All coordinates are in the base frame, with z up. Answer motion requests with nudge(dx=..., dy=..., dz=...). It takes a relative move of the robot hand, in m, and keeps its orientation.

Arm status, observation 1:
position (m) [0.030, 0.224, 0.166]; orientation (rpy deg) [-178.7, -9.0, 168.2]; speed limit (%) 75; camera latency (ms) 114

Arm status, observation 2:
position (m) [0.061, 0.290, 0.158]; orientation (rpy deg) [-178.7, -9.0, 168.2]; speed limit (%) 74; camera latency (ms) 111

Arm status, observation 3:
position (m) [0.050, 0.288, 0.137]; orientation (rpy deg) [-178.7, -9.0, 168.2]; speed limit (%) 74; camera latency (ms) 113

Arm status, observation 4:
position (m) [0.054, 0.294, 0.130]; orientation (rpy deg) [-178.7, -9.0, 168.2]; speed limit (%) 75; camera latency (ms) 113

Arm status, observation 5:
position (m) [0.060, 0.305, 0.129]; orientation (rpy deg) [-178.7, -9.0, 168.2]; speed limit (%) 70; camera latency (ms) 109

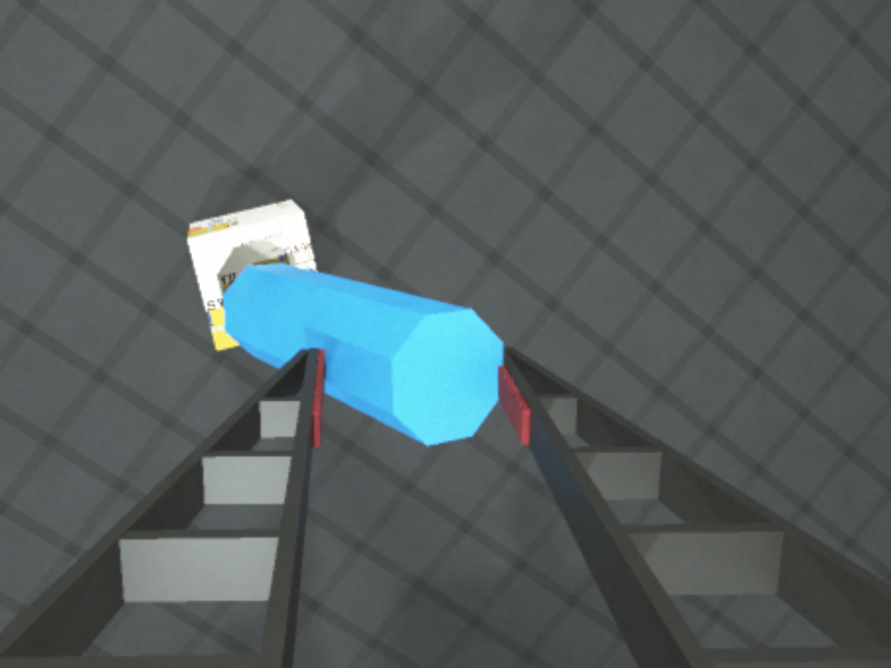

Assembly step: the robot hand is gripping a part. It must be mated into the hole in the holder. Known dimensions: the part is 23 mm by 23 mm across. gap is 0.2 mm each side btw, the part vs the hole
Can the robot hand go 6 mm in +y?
nudge(dx=0.000, dy=0.006, dz=0.000)
